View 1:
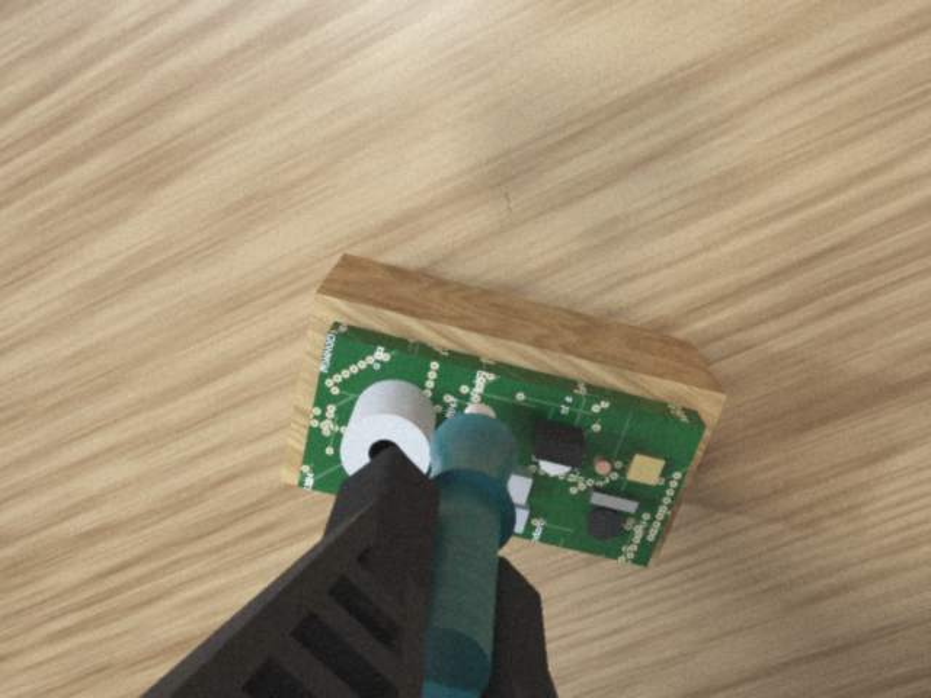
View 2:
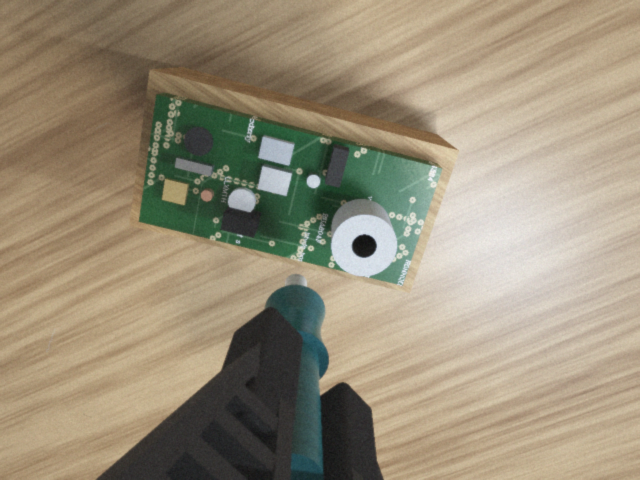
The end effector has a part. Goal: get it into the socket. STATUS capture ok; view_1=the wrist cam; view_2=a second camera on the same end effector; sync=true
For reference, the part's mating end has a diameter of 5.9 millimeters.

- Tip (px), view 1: (479, 417)
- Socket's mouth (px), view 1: (385, 454)
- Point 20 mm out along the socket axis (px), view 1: (369, 514)
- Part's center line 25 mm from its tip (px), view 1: (468, 484)
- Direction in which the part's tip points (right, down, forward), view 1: [0.08, -0.32, 0.94]
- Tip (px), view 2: (295, 283)
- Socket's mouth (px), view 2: (364, 246)
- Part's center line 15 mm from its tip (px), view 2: (294, 312)
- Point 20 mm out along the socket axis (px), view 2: (369, 277)
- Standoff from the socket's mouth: 3 mm
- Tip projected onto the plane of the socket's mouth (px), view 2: (296, 278)
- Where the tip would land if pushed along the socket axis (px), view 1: (479, 410)
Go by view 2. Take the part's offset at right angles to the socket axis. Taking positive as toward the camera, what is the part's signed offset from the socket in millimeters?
-10 mm
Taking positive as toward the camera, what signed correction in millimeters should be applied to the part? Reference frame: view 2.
+10 mm
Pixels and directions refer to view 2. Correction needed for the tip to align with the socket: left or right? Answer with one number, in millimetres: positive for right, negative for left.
18
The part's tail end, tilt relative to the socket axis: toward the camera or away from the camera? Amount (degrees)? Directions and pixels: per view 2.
3 degrees away
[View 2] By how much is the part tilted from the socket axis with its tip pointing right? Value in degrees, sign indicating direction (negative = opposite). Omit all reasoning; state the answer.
-3
